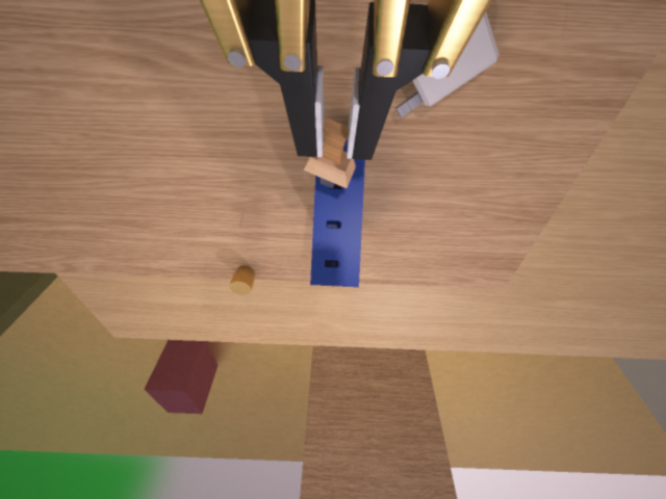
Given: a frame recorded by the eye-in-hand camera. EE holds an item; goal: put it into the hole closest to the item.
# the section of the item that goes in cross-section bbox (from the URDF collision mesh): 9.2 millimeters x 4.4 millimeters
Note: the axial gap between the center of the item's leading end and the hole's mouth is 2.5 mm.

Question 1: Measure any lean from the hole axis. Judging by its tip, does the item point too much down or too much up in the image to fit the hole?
down

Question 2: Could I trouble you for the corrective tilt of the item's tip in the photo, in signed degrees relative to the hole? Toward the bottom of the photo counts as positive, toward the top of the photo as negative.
-3.6°

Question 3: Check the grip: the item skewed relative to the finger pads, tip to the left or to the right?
Left

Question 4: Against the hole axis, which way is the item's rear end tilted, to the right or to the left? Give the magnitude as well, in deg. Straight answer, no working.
Right, 3.6°

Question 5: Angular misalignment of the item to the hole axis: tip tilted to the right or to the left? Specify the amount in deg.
Left, 3.6°

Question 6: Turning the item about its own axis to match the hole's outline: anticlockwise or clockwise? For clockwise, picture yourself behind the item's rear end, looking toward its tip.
Anticlockwise

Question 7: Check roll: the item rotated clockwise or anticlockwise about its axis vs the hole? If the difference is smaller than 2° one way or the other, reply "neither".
Clockwise

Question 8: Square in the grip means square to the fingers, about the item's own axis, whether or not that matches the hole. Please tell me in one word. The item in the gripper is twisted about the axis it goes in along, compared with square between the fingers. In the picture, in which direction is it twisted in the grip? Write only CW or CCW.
CW

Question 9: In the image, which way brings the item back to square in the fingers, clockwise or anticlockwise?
anticlockwise

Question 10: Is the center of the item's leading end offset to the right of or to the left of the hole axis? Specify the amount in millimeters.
Left, 5.4 mm

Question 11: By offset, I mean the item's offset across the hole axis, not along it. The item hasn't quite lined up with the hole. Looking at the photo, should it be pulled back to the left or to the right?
It should be pulled back to the right.

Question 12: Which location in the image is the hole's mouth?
[335, 185]

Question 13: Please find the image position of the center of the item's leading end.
[327, 183]

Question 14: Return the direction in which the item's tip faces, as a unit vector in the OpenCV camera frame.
[-0.07, 0.06, 1.00]

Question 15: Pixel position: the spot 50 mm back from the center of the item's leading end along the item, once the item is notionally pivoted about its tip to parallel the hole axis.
[326, 157]

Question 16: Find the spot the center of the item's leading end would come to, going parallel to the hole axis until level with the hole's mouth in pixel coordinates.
[327, 184]

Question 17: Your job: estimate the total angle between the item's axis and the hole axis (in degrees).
5.1°
